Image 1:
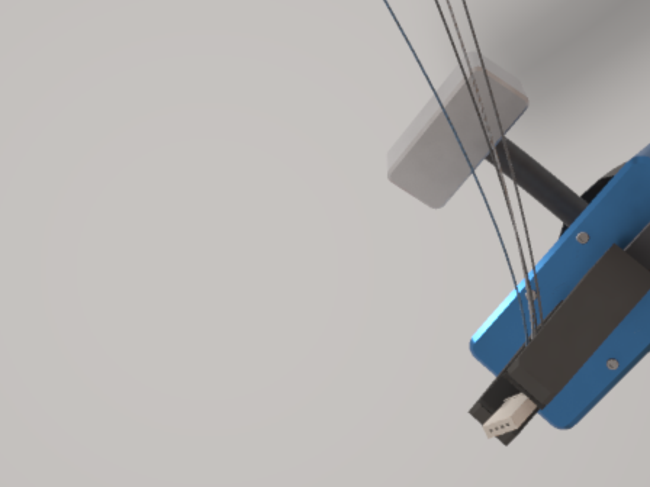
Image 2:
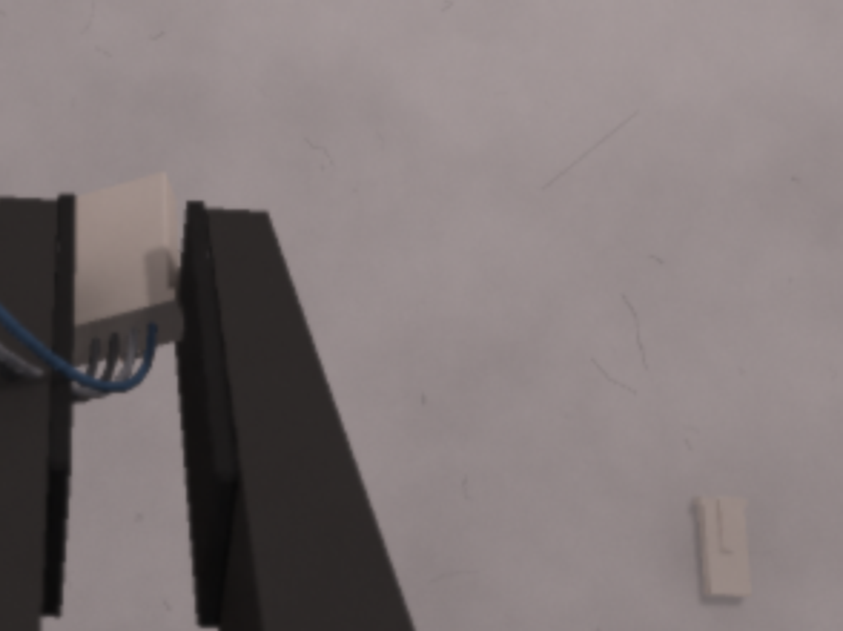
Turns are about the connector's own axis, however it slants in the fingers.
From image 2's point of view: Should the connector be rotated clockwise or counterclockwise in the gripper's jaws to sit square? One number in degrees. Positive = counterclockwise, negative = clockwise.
-23
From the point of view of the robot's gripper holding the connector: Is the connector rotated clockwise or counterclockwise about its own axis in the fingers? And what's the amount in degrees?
Counterclockwise, 23 deg
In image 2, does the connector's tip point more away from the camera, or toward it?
Away
